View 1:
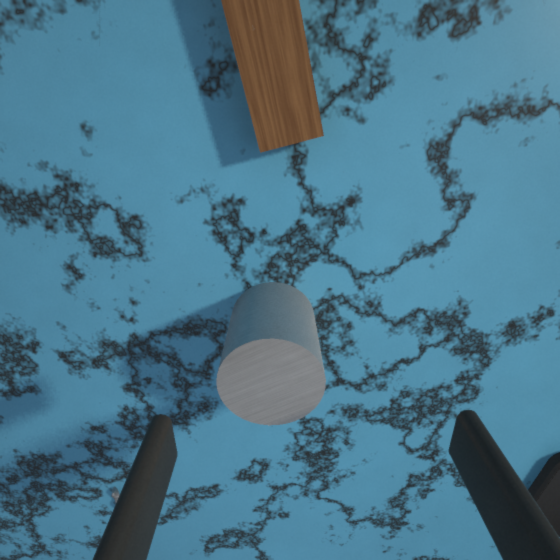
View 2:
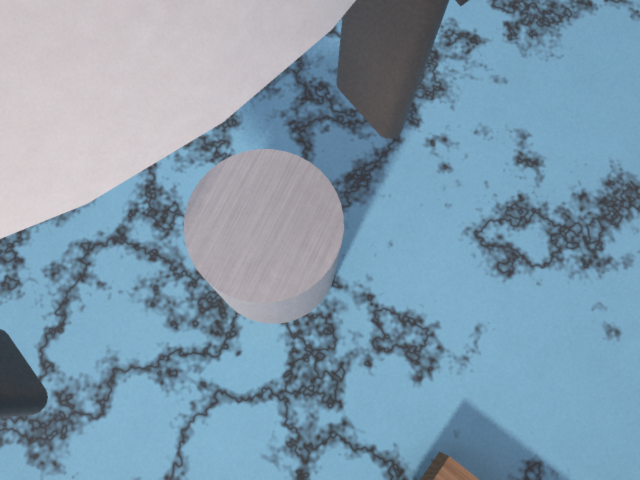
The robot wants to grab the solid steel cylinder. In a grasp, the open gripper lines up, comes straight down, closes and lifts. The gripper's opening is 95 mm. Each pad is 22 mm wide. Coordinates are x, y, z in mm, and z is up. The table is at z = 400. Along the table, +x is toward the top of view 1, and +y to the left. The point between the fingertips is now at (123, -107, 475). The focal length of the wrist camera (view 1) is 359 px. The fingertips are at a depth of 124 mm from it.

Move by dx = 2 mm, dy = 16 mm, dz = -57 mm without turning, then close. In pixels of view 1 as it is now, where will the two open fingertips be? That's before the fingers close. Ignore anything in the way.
(173, 337) and (368, 334)

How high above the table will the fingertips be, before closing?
18 mm

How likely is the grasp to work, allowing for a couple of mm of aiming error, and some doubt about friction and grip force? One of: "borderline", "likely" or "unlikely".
likely

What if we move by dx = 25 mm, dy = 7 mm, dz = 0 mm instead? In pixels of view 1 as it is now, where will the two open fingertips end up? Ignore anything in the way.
(144, 375) and (443, 371)

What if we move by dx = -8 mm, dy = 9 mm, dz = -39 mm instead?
(180, 379) and (390, 376)

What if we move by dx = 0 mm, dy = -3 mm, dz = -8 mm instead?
(189, 417) and (449, 413)
